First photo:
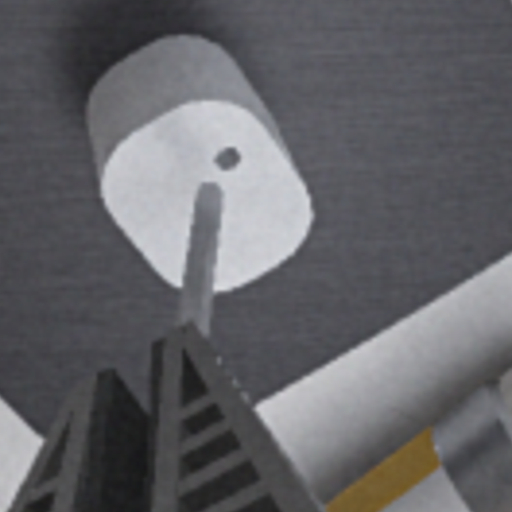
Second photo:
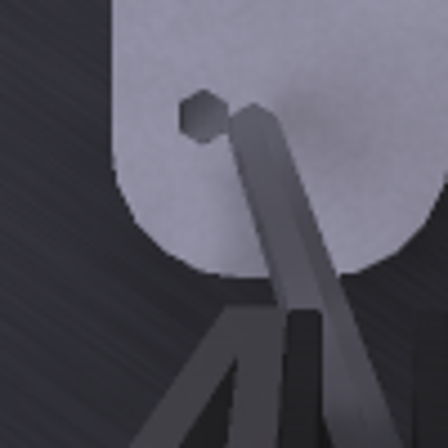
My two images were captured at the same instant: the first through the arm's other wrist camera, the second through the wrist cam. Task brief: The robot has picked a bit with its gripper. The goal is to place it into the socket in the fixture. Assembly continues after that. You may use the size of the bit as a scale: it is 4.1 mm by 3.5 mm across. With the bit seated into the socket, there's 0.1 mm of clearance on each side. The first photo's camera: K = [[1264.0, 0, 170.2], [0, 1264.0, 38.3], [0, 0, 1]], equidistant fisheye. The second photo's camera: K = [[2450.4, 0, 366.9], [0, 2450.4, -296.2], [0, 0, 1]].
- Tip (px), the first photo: (210, 191)
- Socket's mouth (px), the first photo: (227, 159)
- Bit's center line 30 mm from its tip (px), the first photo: (195, 298)
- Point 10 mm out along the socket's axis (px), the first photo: (242, 195)
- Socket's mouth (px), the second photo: (203, 117)
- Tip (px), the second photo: (252, 127)
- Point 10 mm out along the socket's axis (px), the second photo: (194, 125)
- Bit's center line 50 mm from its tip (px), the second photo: (345, 400)
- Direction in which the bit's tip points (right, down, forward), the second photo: [-0.15, -0.13, 0.98]
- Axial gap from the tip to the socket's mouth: 5.6 mm
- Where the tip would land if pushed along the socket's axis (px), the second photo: (255, 123)
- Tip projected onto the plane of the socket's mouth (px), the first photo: (203, 171)

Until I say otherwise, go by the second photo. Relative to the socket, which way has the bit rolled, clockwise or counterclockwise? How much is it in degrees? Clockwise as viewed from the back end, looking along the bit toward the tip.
0°

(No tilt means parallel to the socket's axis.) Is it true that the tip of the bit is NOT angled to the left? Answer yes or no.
no

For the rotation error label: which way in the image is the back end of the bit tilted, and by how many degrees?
Right, 8°

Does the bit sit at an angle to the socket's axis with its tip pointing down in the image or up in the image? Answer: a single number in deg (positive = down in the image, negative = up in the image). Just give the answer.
-13

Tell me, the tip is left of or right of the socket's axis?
Right

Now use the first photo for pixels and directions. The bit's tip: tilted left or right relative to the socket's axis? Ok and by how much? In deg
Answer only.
Right, 11°
